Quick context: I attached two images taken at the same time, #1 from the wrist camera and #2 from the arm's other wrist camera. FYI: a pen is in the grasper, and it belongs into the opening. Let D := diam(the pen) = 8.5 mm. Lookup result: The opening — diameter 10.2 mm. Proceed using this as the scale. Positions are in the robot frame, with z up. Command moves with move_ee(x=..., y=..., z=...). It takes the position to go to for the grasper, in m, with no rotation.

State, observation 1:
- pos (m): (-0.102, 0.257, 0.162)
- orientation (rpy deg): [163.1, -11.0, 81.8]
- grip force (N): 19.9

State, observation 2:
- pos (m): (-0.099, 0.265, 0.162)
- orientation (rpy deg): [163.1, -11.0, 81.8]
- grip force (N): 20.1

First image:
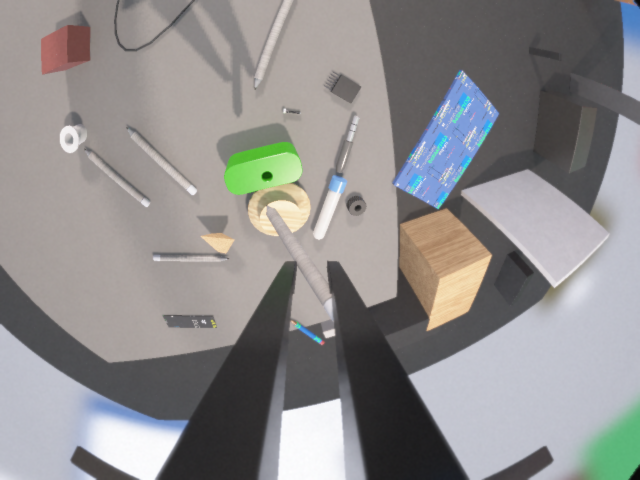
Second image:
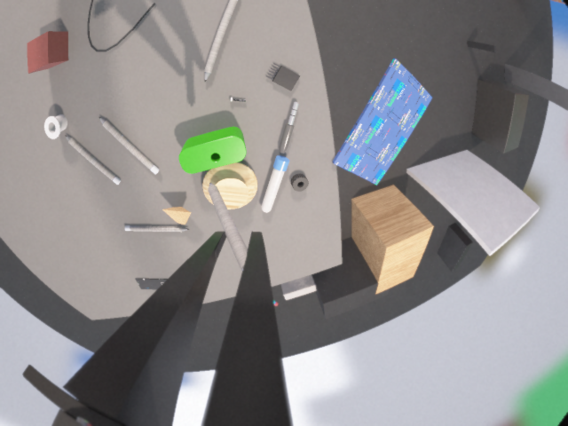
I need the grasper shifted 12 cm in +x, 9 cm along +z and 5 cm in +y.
move_ee(x=0.021, y=0.315, z=0.252)

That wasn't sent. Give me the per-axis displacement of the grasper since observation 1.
(0.003, 0.008, 0.000)
